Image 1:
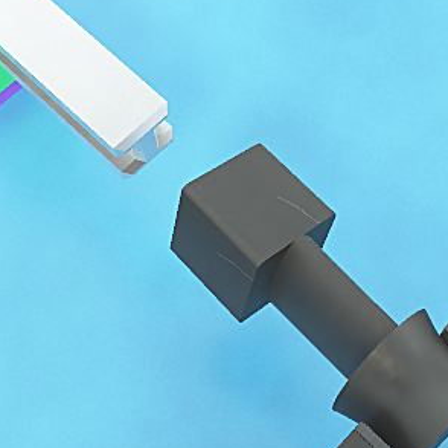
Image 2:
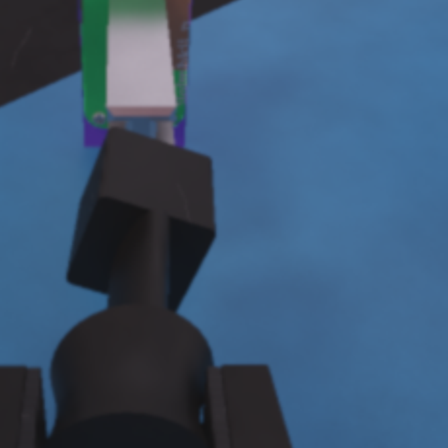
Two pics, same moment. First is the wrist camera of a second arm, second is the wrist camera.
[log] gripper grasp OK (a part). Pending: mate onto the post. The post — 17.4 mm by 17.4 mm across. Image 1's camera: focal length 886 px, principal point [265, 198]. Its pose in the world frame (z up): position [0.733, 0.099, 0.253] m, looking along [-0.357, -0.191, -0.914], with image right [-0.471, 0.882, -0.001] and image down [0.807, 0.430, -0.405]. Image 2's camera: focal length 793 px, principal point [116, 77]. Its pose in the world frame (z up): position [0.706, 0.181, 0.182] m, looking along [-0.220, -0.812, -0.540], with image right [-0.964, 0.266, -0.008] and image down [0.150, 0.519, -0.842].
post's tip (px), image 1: [149, 146]
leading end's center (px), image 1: [214, 196]
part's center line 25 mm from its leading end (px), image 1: [287, 269]
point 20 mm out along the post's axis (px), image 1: [207, 197]
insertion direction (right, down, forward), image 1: [-0.72, -0.63, 0.28]
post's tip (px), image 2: [141, 138]
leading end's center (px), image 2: [144, 182]
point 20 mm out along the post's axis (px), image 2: [143, 190]
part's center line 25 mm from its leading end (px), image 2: [138, 257]
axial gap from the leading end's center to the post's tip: 22.6 mm
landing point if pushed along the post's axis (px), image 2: [142, 123]
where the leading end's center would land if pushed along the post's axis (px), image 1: [148, 136]

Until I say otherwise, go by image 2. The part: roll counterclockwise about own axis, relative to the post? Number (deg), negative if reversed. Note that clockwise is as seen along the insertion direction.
-19

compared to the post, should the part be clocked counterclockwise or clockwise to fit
counterclockwise

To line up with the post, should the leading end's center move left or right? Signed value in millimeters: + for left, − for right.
+0.4

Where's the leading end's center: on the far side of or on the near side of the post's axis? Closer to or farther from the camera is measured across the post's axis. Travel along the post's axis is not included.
near side

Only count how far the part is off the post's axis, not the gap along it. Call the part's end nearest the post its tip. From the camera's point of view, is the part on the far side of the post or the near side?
The near side

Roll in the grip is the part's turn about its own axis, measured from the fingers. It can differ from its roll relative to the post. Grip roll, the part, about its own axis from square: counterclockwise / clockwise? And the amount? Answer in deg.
19 degrees clockwise

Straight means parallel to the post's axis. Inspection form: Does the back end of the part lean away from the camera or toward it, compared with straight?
The back end leans 4° toward the camera.

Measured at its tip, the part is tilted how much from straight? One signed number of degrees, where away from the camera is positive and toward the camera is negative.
+4°

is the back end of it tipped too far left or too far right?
left

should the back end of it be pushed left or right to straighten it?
right

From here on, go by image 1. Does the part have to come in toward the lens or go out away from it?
out

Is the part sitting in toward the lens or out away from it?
in
